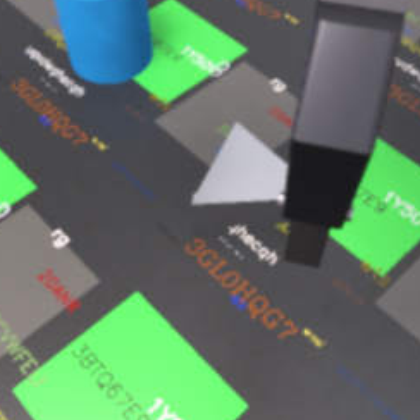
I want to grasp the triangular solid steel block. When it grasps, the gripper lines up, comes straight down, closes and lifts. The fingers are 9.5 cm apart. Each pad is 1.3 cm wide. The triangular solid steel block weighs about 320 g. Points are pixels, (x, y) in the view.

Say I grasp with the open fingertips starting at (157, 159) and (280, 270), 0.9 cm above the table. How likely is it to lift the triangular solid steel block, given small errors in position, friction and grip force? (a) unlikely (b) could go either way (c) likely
b
